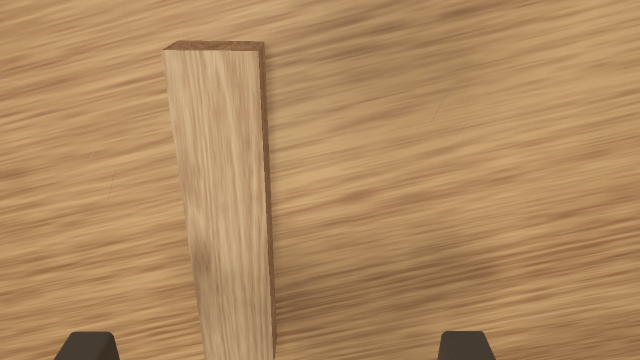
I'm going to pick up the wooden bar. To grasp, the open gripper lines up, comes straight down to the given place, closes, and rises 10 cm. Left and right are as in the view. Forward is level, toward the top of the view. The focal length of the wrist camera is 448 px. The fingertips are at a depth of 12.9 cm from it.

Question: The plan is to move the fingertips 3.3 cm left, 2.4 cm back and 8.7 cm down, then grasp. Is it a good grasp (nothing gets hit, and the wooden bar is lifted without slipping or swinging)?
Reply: No.

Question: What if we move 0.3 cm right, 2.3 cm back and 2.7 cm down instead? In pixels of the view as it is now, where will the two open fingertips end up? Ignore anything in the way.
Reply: (168, 338) and (421, 338)

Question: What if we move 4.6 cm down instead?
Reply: (165, 256) and (408, 255)

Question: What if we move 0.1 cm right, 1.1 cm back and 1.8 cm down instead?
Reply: (148, 333) and (423, 332)

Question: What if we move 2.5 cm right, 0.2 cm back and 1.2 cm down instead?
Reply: (215, 324) and (506, 323)

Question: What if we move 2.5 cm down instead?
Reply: (148, 290) and (419, 290)
